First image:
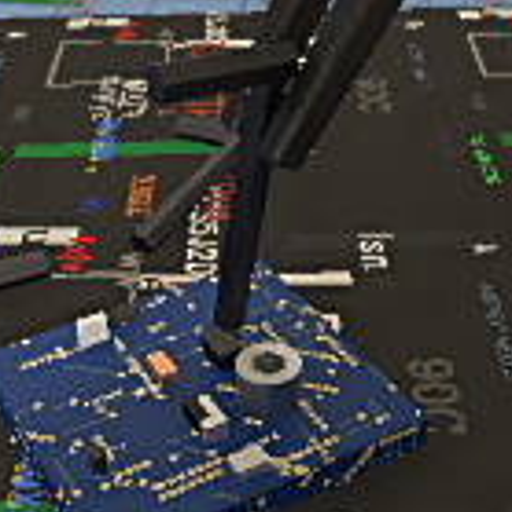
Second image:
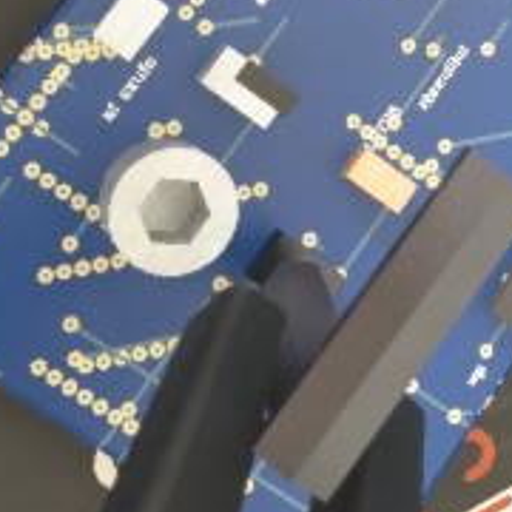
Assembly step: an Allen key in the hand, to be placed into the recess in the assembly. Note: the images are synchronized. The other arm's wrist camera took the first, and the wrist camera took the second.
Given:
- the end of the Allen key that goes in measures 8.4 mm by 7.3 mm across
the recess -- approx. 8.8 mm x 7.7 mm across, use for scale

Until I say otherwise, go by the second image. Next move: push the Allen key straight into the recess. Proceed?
No. Swing the Allen key's rear end 10.6° right and 2.9° down in the image, pivoting on its tip. Shift the Allen key 0.0144 m left and 0.0104 m up in the image. Then guide it straight in.
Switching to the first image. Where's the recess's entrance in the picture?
(268, 363)
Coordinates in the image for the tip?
(228, 320)
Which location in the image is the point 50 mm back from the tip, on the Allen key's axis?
(256, 151)
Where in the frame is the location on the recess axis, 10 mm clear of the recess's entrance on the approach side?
(267, 329)
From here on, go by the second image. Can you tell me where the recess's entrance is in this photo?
(174, 211)
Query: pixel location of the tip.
(295, 291)
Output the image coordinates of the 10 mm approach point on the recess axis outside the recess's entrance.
(187, 225)
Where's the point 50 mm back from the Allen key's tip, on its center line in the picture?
(311, 373)
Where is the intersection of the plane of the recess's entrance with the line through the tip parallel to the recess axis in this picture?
(294, 290)
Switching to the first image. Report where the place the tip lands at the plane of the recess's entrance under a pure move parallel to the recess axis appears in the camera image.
(228, 323)
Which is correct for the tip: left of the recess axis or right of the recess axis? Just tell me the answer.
Left
